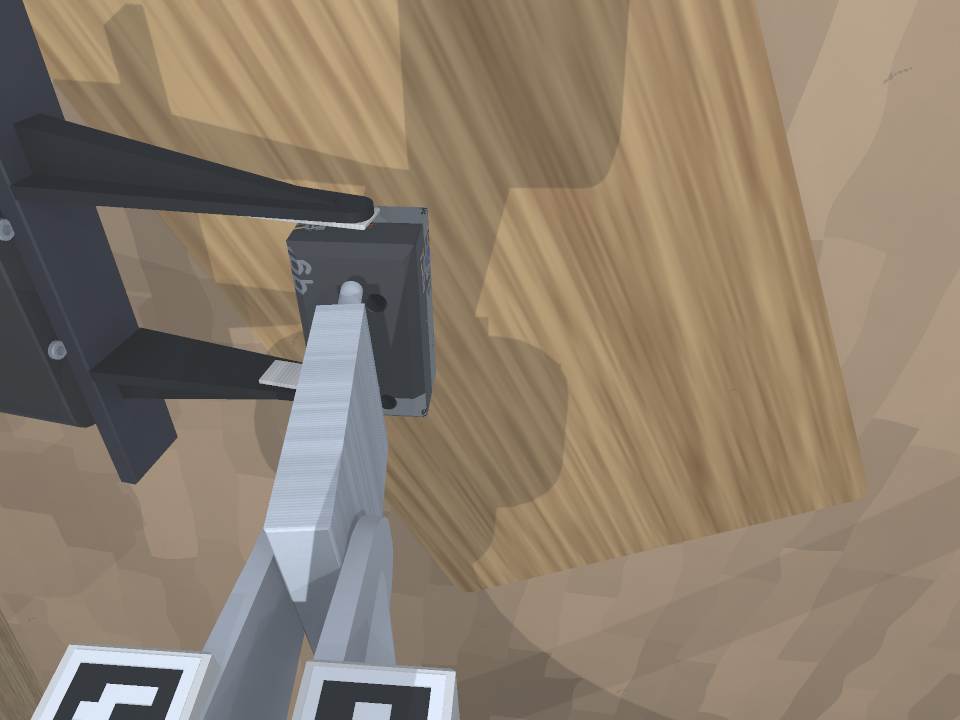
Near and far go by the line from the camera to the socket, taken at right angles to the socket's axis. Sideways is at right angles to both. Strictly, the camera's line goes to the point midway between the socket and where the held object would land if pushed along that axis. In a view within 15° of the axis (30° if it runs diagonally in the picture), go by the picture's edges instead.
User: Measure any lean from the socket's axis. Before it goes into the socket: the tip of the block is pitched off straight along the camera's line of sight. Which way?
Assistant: Toward the lens
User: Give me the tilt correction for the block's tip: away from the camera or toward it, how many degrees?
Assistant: Away from the camera, 3°
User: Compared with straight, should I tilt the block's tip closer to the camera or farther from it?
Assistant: Farther from the camera.
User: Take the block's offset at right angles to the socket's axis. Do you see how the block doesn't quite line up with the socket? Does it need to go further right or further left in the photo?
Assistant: It needs to go further right.
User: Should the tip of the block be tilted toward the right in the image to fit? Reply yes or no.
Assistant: yes
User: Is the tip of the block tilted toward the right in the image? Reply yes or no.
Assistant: no
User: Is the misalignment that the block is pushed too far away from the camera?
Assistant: No
